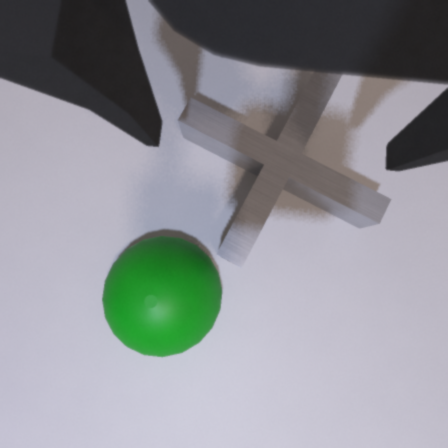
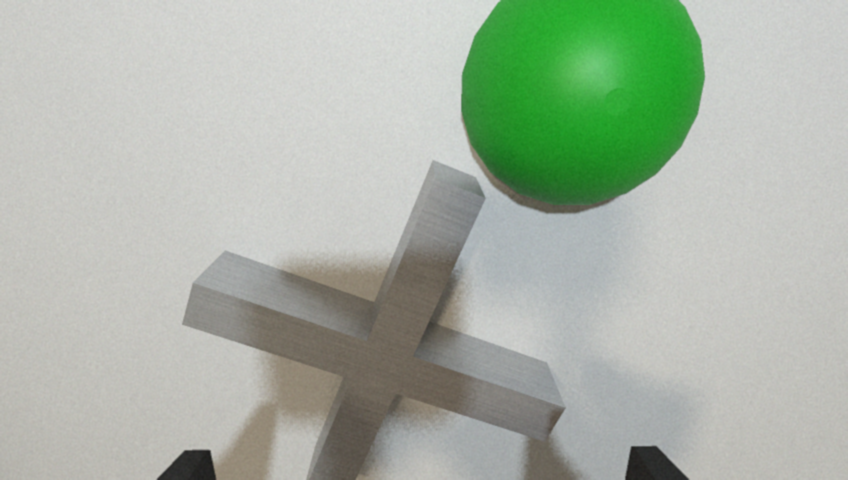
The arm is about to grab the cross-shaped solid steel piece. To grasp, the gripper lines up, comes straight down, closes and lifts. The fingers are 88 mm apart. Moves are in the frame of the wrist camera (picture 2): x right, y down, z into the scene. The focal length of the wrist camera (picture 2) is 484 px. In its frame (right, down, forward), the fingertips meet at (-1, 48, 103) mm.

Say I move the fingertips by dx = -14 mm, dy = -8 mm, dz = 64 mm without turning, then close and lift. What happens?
It's held firmly, and lifts cleanly.

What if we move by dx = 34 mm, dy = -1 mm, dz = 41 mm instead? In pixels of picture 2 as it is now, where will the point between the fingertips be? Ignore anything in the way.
(536, 396)

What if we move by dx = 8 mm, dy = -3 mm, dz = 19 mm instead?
(455, 417)

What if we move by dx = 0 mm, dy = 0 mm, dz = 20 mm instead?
(421, 427)

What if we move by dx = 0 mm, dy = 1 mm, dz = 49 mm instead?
(422, 395)
